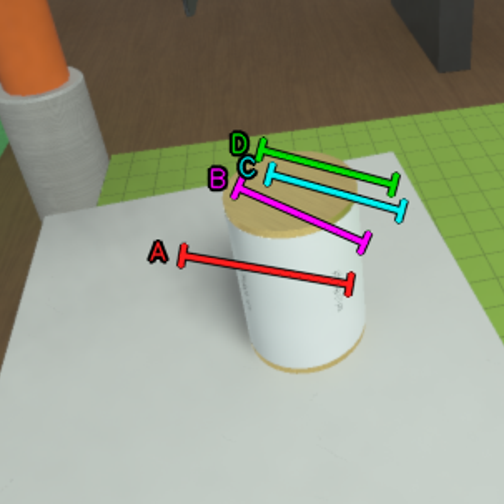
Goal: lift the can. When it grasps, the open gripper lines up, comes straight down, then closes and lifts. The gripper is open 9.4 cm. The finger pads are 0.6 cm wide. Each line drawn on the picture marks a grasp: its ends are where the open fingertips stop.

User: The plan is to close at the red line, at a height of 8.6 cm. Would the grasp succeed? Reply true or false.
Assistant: false
